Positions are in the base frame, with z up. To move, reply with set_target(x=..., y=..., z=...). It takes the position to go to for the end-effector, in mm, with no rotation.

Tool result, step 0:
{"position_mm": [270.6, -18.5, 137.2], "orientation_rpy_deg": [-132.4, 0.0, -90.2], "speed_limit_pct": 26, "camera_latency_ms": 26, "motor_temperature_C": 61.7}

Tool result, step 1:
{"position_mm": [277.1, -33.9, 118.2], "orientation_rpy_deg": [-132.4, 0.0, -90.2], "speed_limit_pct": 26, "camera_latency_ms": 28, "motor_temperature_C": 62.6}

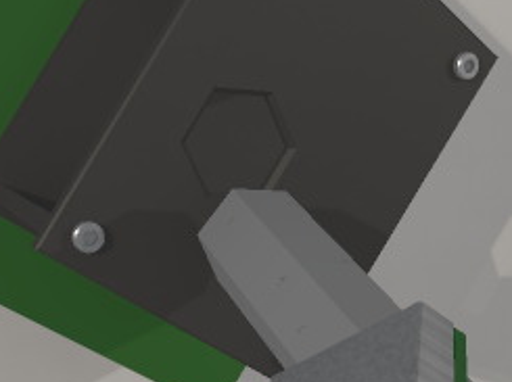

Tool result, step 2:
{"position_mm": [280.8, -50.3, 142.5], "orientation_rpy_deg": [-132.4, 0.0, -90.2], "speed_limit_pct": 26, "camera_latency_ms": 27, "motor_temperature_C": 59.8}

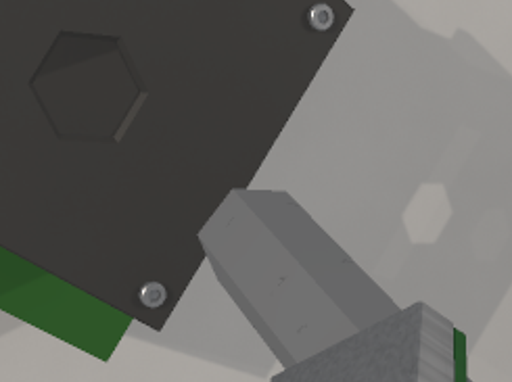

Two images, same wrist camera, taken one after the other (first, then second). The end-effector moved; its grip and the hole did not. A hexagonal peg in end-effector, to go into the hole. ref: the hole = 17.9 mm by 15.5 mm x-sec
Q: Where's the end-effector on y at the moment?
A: -50.3

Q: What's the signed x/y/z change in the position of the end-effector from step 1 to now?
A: [3.7, -16.4, 24.3]
